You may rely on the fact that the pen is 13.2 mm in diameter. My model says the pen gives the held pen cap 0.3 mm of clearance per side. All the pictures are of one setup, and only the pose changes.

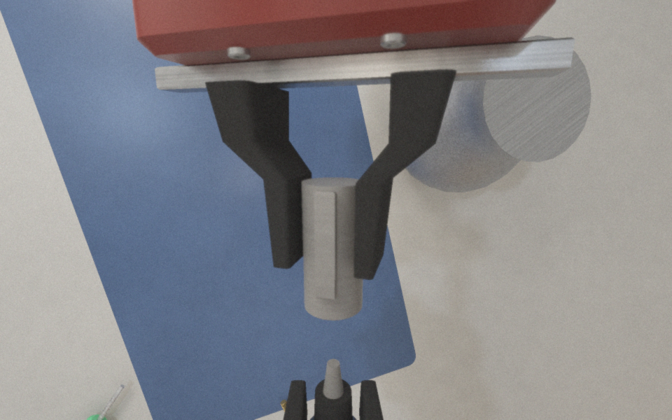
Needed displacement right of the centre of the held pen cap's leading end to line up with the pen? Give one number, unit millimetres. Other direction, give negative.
0.0
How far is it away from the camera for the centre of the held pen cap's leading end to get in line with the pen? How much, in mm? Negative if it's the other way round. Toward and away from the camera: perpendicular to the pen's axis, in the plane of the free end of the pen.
0.0
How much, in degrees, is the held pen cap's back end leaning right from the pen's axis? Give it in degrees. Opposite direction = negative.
0
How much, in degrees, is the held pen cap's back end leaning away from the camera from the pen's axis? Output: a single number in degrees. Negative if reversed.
0
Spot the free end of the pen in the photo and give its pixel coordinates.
[333, 363]
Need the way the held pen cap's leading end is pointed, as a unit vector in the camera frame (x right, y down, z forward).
[0.00, 0.97, 0.23]

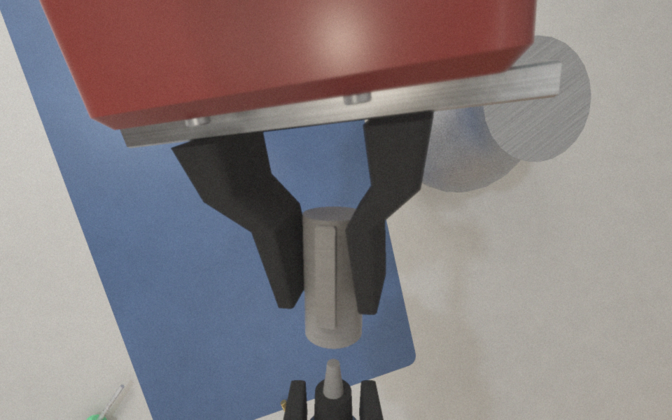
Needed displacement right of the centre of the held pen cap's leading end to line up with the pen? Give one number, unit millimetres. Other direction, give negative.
-0.1
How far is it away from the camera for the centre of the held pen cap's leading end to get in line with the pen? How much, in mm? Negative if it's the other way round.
0.0
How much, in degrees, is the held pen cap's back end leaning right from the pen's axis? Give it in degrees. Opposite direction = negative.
0
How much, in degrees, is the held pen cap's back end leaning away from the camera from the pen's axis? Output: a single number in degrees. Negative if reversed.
0
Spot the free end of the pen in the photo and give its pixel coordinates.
[333, 363]
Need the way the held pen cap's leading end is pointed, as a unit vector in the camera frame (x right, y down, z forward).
[0.00, 0.97, 0.22]

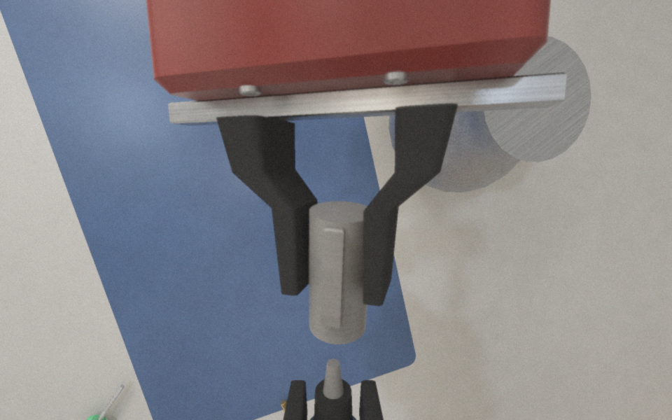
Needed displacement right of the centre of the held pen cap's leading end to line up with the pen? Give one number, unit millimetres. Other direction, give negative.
-1.2
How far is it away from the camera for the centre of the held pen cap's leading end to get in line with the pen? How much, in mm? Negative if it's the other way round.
-1.0
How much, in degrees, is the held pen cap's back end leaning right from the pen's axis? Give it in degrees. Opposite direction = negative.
2
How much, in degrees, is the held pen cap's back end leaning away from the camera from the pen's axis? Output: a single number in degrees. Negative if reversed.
-6
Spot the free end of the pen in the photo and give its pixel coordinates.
[333, 363]
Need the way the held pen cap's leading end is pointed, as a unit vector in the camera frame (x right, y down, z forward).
[-0.03, 0.94, 0.33]

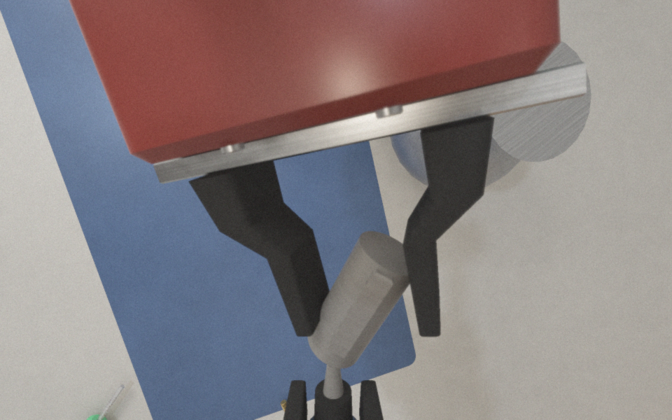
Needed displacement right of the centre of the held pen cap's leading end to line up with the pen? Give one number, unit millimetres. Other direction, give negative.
-0.1
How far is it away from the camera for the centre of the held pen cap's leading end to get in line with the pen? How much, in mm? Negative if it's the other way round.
-0.2
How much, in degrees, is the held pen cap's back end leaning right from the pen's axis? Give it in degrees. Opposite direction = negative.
23
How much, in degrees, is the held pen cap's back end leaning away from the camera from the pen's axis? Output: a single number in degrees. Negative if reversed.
-14
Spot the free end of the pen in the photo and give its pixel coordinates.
[333, 363]
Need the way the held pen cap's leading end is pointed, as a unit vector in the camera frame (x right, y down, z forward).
[-0.39, 0.82, 0.43]

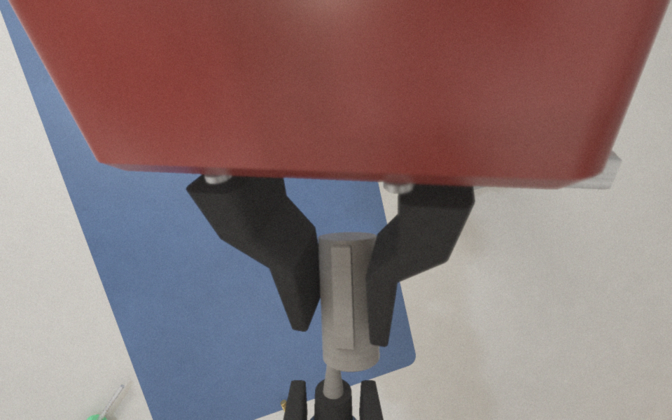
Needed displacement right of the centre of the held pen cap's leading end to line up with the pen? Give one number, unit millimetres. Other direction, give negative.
-5.5
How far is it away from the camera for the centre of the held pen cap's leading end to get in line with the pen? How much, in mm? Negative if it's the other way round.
1.6
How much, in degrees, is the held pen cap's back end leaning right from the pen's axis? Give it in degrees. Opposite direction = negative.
-2
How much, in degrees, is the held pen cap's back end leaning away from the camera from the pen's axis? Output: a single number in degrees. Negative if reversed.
9
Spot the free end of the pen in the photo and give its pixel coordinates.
[333, 363]
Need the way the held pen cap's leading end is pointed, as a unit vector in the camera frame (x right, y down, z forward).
[0.04, 1.00, 0.06]

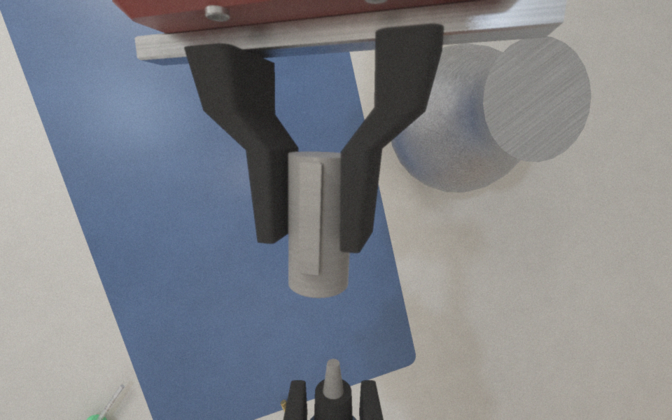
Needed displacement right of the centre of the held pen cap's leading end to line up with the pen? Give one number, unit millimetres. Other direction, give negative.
4.4
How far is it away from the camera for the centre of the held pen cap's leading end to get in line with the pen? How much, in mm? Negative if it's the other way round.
0.9
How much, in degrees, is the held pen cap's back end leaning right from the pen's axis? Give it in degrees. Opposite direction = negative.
2
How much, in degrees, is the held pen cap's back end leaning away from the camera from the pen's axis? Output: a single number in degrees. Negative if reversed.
-1
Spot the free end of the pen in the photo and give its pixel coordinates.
[333, 363]
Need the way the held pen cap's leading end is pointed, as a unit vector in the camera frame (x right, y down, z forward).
[-0.04, 0.97, 0.25]

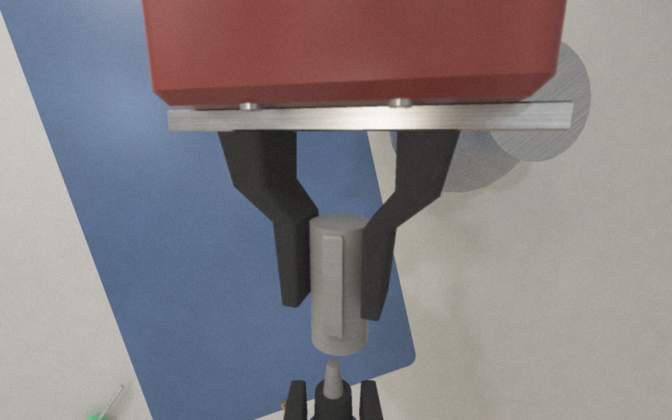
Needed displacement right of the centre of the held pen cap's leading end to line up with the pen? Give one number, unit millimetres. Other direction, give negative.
-1.9
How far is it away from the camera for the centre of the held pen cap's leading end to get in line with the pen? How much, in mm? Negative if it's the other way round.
-0.3
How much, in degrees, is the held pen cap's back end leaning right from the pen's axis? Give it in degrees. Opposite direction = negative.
0
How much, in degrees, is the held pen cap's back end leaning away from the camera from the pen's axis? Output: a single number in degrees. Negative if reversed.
0
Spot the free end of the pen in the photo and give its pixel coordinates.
[333, 363]
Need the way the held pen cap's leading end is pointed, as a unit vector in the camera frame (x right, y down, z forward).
[0.00, 0.97, 0.23]

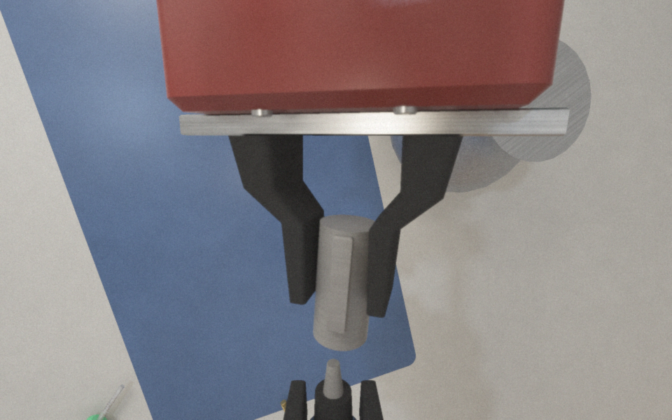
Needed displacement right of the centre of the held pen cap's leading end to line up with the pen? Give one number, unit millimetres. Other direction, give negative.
-2.1
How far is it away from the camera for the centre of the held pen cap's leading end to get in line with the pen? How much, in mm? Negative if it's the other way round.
-4.1
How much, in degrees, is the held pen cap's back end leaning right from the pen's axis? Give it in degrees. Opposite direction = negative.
4
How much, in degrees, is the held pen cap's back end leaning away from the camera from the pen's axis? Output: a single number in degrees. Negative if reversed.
-1
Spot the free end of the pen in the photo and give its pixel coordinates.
[333, 363]
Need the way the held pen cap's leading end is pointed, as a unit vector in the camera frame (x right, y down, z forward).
[-0.07, 0.97, 0.24]
